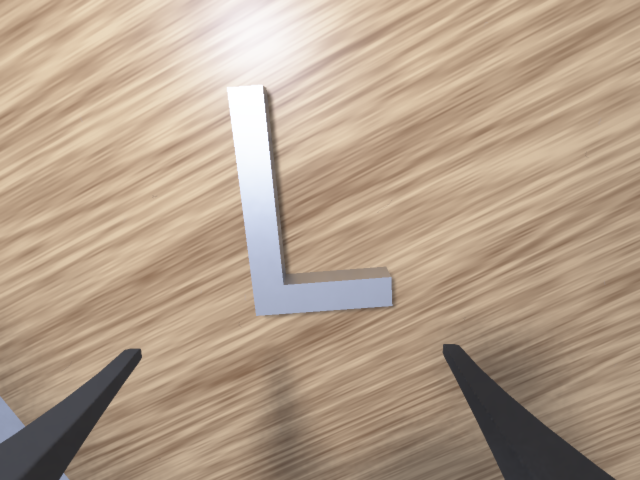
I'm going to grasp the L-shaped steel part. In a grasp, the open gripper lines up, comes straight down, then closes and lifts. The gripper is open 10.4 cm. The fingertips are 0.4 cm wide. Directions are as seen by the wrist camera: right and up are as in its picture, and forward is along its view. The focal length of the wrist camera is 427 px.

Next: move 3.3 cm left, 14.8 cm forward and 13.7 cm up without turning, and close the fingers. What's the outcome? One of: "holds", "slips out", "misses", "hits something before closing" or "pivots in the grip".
pivots in the grip

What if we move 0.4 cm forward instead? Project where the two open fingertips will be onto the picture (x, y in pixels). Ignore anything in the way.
(146, 350) and (439, 345)

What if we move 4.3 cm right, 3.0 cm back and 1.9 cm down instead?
(250, 449) and (628, 443)

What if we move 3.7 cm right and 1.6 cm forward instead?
(256, 341) and (527, 338)

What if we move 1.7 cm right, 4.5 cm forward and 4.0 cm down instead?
(221, 415) and (451, 412)

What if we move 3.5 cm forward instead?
(175, 331) and (419, 328)

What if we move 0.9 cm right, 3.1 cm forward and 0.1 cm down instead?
(195, 335) and (444, 332)
